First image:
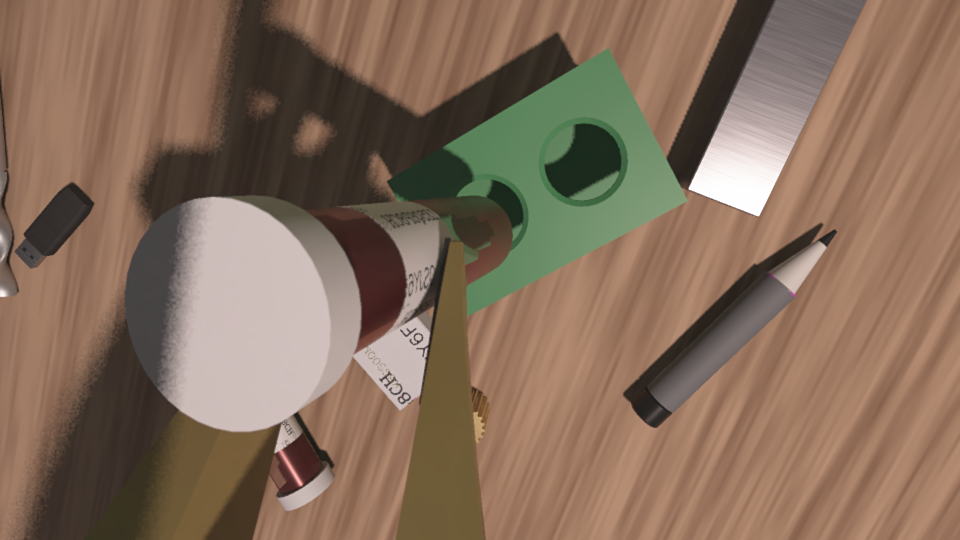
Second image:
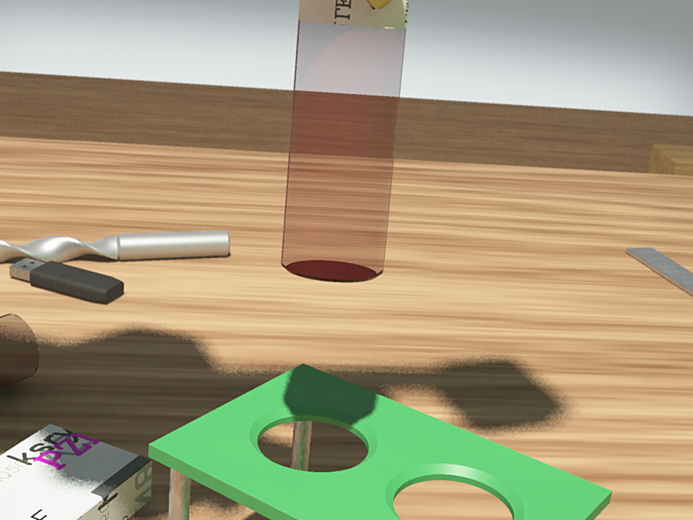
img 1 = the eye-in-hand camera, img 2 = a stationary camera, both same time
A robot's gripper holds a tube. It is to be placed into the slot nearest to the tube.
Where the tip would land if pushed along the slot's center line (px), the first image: (491, 217)
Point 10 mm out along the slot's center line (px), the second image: (317, 401)
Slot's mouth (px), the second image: (313, 437)
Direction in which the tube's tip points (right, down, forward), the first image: [0.26, -0.14, 0.96]
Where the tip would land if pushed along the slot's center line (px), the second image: (316, 441)
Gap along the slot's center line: 44.9 mm
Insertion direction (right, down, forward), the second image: [-0.09, 0.93, 0.36]
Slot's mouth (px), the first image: (486, 216)
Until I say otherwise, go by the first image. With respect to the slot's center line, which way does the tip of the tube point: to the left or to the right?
Right
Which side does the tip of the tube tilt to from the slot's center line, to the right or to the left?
Right
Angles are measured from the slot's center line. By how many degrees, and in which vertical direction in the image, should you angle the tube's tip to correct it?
3° up
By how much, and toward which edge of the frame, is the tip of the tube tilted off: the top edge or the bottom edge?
3° toward the bottom edge
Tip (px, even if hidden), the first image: (474, 235)
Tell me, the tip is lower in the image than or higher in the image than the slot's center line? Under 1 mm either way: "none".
none
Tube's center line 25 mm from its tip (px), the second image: (340, 162)
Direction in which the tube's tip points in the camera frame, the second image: [-0.08, 0.97, 0.22]
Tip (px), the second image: (331, 270)
